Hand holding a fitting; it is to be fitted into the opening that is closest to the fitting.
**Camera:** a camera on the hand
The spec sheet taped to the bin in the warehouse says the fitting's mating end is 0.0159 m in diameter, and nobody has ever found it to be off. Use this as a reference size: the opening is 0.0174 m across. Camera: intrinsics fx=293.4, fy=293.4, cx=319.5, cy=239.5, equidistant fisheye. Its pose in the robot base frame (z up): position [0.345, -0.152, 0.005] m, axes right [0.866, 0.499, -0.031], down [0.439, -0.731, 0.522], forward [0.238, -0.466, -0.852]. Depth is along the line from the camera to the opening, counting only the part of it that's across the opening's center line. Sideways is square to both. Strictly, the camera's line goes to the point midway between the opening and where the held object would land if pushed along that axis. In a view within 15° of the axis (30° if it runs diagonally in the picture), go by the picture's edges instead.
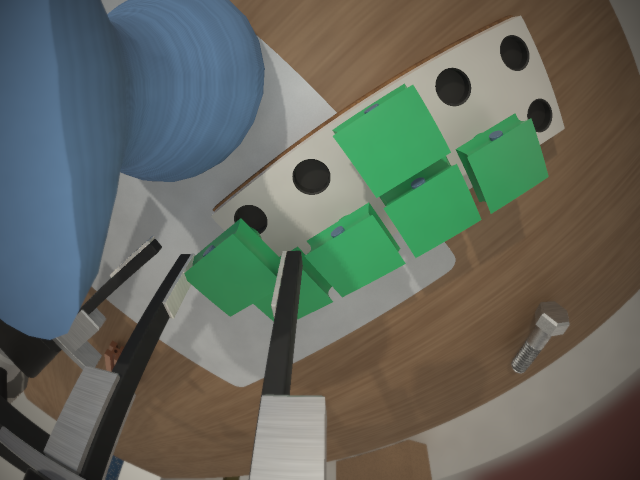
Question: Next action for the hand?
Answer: Shift the fitting 2.8 mm left and 4.7 mm closer to the camera. Then slide it straight in.

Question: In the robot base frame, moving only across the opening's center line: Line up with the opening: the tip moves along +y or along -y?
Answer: +y

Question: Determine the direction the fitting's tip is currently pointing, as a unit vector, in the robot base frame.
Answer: [-0.02, 0.00, -1.00]

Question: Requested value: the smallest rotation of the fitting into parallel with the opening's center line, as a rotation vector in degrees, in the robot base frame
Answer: [0, -1, 0]

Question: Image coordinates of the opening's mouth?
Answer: [250, 220]

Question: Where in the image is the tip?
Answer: [247, 239]

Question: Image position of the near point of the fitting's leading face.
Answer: [252, 228]

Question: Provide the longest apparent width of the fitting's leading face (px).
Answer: 29 px

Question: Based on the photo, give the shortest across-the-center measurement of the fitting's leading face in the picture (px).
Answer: 23 px

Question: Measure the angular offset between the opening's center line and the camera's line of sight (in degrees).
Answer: 31 deg

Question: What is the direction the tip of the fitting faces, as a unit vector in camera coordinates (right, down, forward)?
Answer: [0.02, -0.53, 0.85]

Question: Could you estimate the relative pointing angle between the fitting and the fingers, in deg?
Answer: 0 deg

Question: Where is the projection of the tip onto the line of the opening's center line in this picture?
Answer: [245, 230]

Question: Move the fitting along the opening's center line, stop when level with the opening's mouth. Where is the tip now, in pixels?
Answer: [251, 229]
